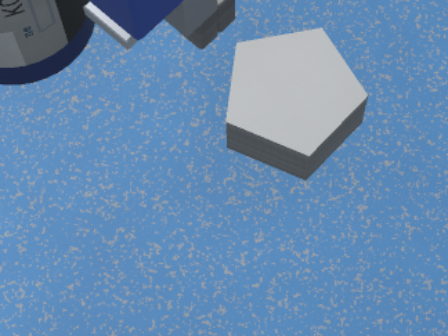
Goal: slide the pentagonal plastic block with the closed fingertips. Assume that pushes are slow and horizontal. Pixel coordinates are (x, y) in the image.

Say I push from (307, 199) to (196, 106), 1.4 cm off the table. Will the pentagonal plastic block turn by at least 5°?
Yes.
